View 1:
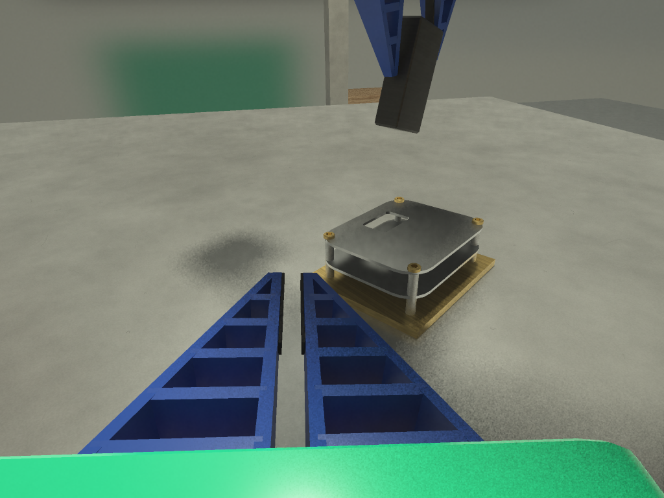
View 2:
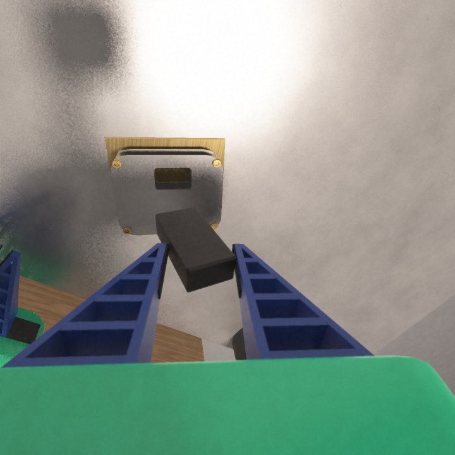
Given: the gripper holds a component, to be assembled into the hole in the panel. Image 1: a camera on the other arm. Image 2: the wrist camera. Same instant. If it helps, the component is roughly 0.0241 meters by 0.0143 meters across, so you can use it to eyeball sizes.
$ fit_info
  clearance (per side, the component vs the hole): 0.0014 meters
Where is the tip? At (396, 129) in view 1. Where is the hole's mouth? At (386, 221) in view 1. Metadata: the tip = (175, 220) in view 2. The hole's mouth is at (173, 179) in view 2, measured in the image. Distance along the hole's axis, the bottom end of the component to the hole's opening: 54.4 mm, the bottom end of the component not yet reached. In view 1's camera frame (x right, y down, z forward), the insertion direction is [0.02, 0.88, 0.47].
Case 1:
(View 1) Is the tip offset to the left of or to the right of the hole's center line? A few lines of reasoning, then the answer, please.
Tip at (396, 129), hole at (386, 221)
Gap along the axis ≈ 54.4 mm
Pushed straight in, it lands at (391, 222)
Its miss has a component of 5.4 px right
Scale that way ≈ 1.7 px/mm
Offset = 5.4 / 1.7 = 3.2 mm
So: Right
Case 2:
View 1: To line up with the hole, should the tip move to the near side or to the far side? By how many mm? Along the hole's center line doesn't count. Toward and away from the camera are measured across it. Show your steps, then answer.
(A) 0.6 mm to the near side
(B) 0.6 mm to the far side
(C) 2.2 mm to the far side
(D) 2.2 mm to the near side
View 1: tip at (396, 129), hole at (386, 221)
View 2: tip at (175, 220), hole at (173, 179)
Let g be the gap along the axis, d the offset away from view 1's camera, and s the offset to the right in view 1
s ≈ 3.2 mm
In view 1 it looks 48.7 mm out along the axis: 0.91 g + 0.41 d = 48.7
In view 2 it looks -0.2 mm across the axis (right is positive): 0.85 d + 0.53 s = -0.2
Solving: g = 54.5 mm, d = -2.2 mm
So: C
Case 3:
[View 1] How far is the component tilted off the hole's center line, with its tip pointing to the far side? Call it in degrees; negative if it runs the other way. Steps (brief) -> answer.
If it were straight, the component would be seen about 78° from end-on
It's seen about 91° from end-on
Its back end leans 91 - 78 = 13° to the far side, so its tip points to the near side
So: -13
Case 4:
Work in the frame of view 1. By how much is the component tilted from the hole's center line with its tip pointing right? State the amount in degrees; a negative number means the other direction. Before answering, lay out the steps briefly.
Tip at (396, 129)
50 mm back along its center line: (420, 26)
If it were straight, that would be at (402, 22)
The difference has a component of 18.5 px right
At about 2.09 px/mm, that's 18.5 / 2.09 = 8.9 mm
Its back end leans asin(8.9 / 50) = 10° that way, so its tip points left
So: -10
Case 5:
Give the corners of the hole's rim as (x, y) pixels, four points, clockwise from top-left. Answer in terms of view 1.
(361, 224), (387, 210), (410, 217), (385, 232)
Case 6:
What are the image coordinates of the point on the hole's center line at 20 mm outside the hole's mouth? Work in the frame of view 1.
(388, 189)
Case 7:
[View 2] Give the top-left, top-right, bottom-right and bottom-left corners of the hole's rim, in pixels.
(153, 168), (191, 167), (191, 189), (155, 190)
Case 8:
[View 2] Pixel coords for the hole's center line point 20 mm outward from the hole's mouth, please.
(174, 190)
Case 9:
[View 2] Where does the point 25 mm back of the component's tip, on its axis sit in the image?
(191, 243)
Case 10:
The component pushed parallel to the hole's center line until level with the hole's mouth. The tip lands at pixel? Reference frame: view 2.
(173, 183)
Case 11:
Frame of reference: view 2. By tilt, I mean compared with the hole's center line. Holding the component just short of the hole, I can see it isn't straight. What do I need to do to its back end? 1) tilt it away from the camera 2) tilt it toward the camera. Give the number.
2
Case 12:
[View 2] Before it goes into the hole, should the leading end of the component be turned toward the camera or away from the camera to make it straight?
away
